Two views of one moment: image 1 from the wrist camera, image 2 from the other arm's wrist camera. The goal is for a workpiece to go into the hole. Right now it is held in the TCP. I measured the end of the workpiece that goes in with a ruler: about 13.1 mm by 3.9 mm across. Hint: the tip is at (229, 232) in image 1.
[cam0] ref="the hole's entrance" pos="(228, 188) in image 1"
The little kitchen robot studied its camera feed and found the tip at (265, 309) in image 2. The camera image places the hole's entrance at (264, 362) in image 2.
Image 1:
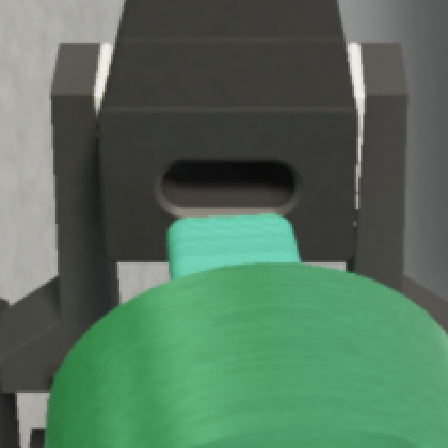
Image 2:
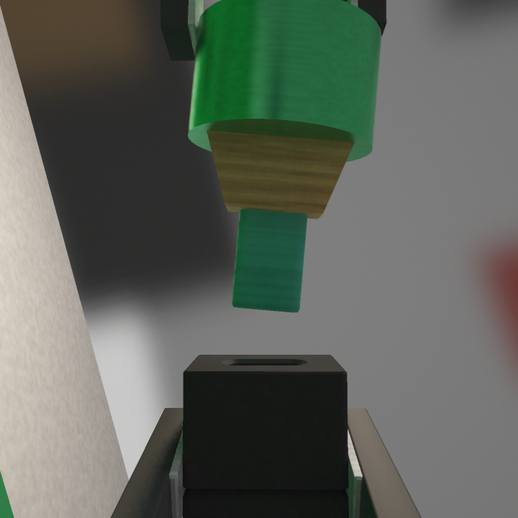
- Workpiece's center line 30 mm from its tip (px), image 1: (257, 403)
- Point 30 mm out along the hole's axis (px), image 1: (224, 337)
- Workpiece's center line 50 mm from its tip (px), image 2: (287, 53)
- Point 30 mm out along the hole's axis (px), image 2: (264, 205)
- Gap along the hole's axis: 10.0 mm
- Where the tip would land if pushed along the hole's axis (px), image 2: (265, 362)
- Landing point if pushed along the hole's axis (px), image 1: (229, 188)
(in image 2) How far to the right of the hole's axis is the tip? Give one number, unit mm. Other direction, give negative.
0.2
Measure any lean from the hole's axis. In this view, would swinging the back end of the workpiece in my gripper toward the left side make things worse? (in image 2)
No
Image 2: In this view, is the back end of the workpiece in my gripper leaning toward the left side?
No
